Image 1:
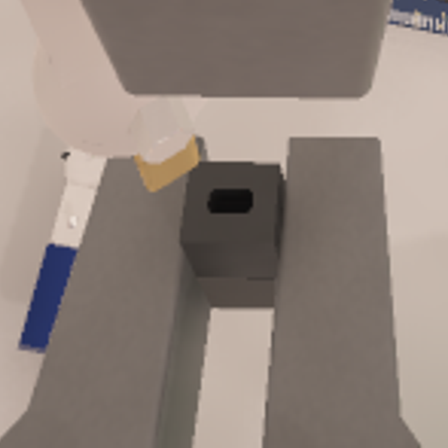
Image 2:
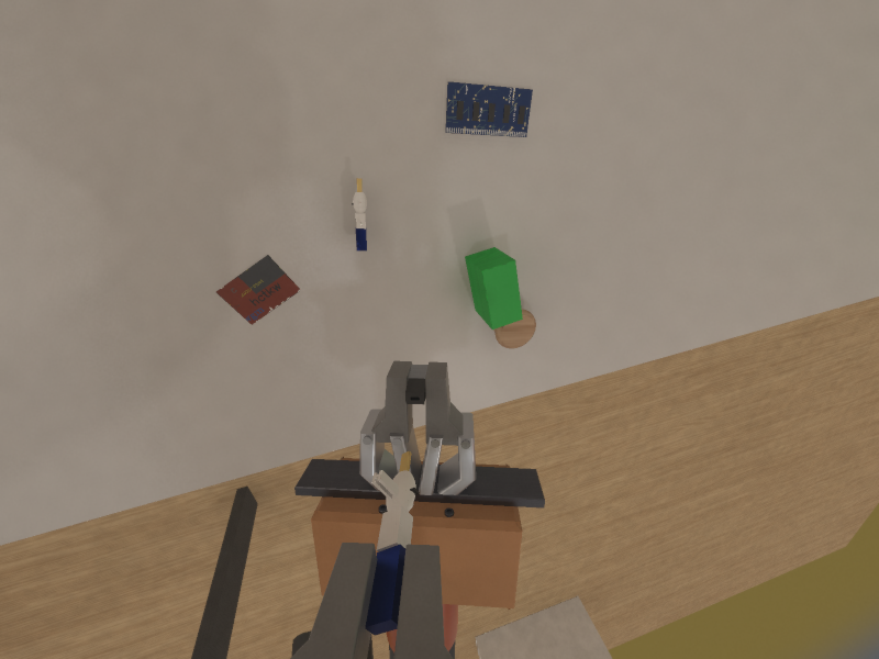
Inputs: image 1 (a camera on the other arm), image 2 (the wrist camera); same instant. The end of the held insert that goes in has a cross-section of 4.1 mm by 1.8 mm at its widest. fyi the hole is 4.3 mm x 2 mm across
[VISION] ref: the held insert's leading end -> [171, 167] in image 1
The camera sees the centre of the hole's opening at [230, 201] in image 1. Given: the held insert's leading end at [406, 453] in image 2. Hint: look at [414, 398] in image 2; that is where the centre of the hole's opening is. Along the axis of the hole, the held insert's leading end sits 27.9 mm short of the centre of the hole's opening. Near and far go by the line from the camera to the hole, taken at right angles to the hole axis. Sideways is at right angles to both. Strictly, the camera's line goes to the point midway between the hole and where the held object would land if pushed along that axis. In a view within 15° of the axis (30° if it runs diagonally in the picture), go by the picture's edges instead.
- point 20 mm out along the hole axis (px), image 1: [200, 120]
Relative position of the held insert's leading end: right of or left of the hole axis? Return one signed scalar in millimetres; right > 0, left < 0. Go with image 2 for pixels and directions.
+1
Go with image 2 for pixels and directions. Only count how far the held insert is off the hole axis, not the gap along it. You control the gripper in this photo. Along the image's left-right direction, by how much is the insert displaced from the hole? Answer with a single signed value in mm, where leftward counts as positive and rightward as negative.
-1 mm
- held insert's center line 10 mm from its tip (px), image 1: [152, 113]
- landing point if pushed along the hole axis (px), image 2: [414, 408]
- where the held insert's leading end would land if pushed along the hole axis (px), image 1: [220, 275]
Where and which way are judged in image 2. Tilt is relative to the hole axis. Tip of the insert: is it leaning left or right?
Left.
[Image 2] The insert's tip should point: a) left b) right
b
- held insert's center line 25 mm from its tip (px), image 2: [398, 509]
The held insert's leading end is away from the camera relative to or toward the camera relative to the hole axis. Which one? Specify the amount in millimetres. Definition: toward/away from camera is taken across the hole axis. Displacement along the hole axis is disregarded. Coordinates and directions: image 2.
6 mm away
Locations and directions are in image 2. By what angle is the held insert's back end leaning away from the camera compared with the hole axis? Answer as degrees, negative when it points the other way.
-1
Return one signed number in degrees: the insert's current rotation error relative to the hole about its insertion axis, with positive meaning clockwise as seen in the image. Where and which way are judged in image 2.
-32
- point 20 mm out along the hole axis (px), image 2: [409, 429]
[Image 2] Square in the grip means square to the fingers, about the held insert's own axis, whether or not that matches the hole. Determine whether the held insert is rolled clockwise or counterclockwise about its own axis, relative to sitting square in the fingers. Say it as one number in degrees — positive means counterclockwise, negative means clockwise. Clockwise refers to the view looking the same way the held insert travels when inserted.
+32
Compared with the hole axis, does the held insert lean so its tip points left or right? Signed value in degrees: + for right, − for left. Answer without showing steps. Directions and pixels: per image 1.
-2
